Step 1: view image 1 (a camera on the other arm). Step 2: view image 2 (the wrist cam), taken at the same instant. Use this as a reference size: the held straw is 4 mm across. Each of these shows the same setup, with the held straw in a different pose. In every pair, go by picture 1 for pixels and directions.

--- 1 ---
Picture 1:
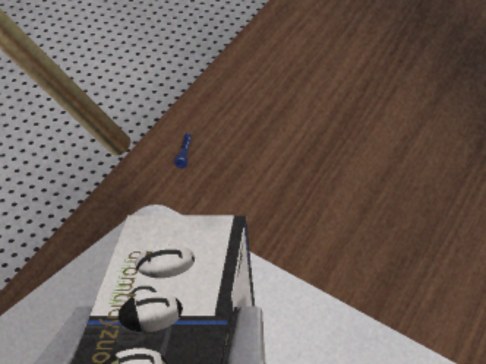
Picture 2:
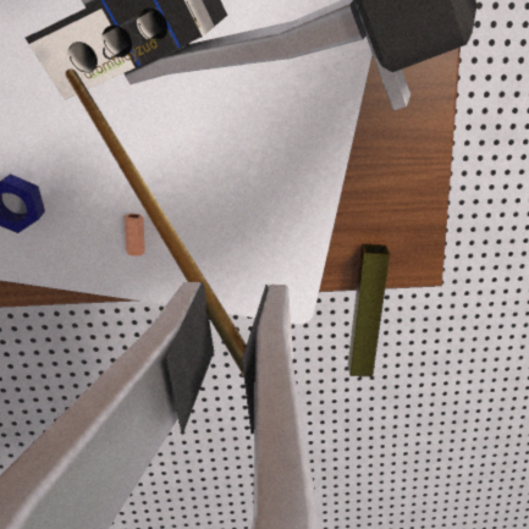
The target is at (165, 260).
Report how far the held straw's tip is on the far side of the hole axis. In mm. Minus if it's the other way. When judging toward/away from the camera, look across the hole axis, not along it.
-5.0
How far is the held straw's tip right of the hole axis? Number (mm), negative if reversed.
-3.7
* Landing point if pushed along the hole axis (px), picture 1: (148, 278)

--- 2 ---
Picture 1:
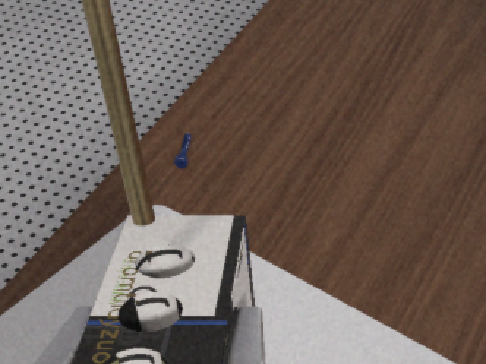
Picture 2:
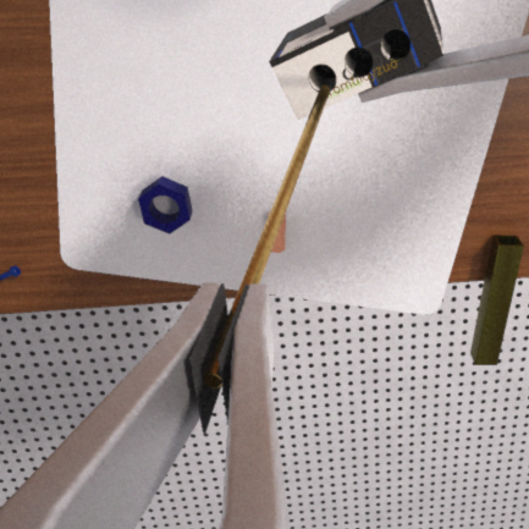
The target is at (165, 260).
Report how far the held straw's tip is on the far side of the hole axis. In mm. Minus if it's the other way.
-0.8
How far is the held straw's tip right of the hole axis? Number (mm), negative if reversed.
-2.4
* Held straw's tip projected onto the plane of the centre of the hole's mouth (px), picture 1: (153, 264)

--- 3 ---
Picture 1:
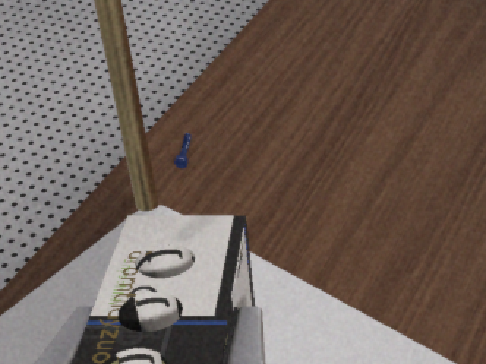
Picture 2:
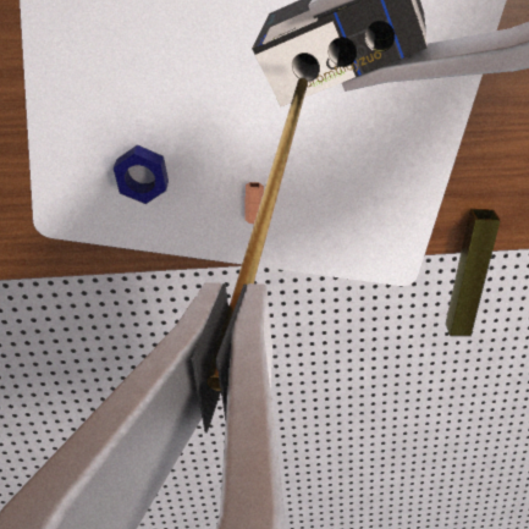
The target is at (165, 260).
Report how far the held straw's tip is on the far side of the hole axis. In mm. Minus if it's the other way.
1.0
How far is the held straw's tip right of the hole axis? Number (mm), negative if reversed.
-1.3
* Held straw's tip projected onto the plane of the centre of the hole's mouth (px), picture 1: (157, 259)
